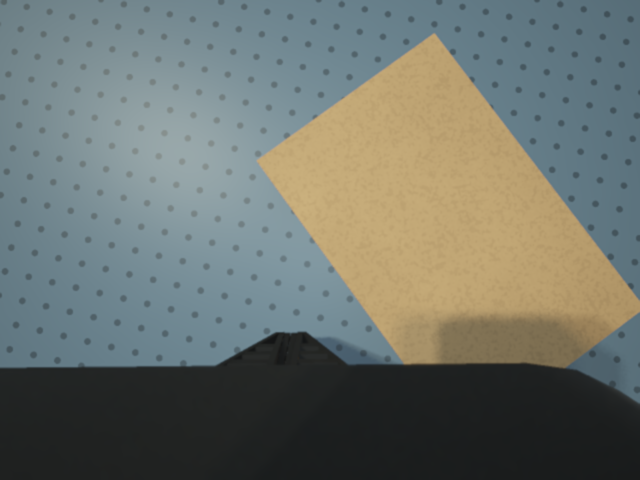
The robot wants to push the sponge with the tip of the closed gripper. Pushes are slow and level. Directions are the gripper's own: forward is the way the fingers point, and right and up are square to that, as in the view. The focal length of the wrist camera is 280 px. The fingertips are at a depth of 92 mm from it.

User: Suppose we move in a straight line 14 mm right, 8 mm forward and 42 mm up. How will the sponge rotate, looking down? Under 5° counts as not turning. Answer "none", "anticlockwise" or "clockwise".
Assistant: clockwise
